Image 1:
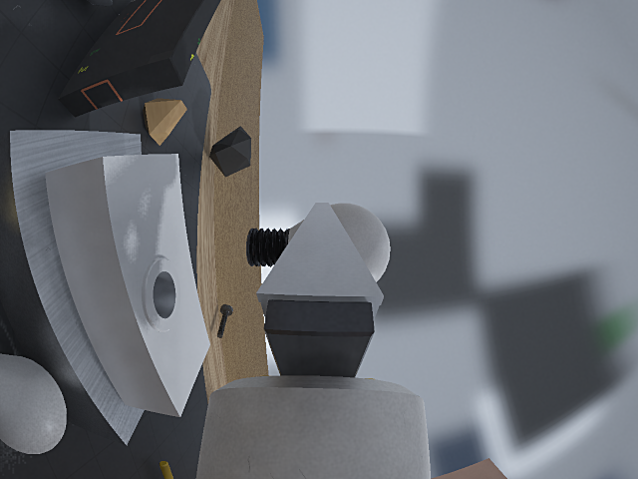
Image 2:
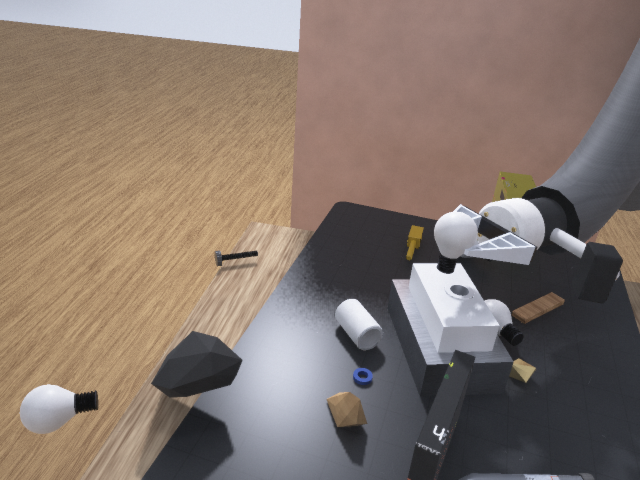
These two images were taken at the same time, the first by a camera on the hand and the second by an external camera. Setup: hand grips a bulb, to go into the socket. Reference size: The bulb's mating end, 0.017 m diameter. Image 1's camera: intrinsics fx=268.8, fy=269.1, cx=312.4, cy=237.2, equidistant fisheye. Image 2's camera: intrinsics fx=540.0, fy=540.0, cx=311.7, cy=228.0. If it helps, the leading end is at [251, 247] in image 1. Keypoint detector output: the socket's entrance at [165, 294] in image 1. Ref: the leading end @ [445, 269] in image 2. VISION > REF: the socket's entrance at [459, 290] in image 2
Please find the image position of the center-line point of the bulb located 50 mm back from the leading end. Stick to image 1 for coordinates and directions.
[369, 249]

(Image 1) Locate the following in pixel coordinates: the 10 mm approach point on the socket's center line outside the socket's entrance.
[187, 295]

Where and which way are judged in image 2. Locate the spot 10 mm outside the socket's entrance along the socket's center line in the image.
[461, 281]

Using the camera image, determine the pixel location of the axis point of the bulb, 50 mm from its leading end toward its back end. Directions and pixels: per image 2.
[458, 222]

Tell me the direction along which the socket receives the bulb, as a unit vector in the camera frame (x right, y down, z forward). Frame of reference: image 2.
[-0.06, 0.87, 0.49]

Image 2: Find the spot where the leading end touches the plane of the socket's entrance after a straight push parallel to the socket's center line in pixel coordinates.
[439, 296]

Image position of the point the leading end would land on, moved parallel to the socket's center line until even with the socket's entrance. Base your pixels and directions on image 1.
[183, 249]

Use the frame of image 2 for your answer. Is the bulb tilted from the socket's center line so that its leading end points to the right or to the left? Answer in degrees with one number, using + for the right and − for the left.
-3

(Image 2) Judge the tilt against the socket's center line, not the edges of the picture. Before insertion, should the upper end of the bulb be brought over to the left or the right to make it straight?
left

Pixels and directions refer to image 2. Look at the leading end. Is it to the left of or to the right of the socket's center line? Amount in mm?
Left, 17 mm

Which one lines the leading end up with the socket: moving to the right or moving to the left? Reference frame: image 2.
Right

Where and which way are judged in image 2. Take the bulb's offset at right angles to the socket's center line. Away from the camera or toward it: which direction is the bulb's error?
Toward the camera.

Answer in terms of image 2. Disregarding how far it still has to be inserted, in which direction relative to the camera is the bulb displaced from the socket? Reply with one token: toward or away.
toward

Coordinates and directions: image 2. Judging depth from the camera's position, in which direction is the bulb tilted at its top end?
Away from the camera's position

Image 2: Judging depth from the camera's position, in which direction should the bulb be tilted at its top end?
Toward the camera's position
